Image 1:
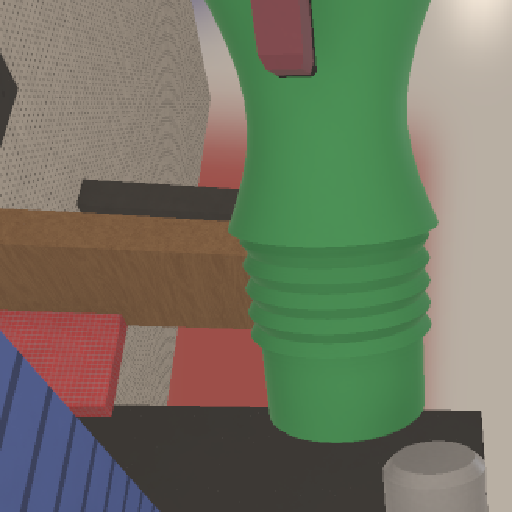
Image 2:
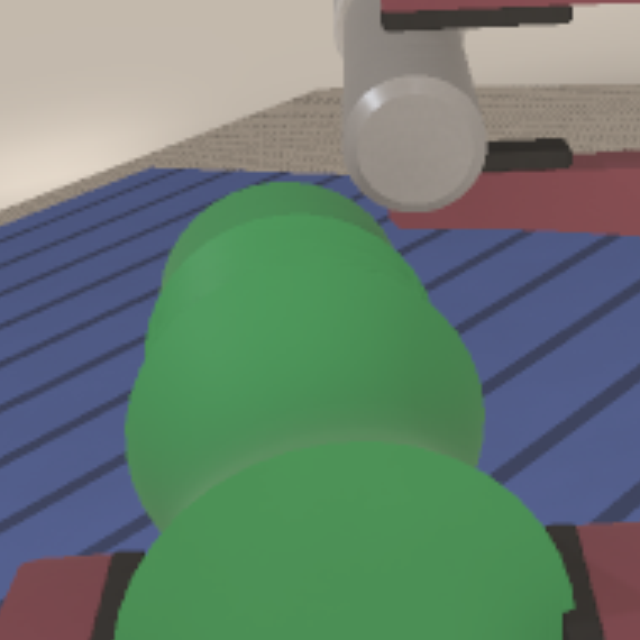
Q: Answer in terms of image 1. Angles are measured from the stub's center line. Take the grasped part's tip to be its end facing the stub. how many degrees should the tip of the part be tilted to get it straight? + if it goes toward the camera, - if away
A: +6.7°

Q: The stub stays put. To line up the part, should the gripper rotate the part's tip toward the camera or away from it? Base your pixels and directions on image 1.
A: Rotate the tip 6.7° toward the camera.

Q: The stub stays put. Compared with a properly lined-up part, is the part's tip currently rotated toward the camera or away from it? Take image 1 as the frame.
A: The tip is rotated 6.7° away from the camera.

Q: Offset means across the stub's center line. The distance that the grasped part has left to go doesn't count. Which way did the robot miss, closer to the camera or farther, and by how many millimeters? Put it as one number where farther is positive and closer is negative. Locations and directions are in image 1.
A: +15.1 mm

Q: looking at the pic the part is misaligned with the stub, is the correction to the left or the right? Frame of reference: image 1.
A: to the right

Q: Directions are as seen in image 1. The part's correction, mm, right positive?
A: 12.1 mm

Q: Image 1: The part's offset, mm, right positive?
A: -12.1 mm
